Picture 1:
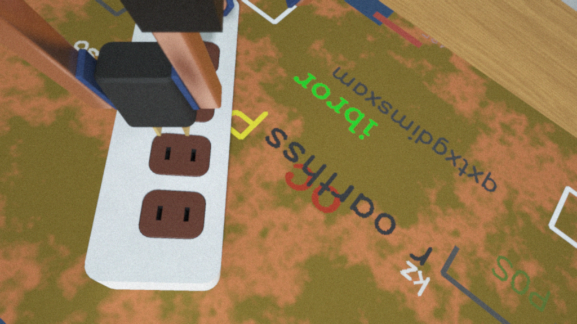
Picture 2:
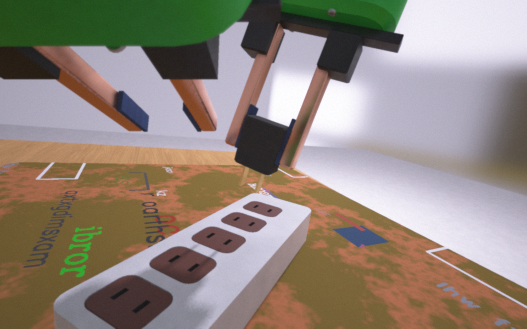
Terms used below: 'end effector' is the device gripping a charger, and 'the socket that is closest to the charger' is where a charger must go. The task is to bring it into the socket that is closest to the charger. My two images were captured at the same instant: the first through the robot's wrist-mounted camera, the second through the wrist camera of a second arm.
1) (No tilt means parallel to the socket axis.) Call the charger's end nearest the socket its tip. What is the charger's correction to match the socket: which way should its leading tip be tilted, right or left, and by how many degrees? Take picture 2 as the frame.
Right, 8.3 degrees
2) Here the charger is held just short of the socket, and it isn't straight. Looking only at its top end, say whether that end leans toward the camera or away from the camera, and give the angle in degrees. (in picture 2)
Toward the camera, 4.5°
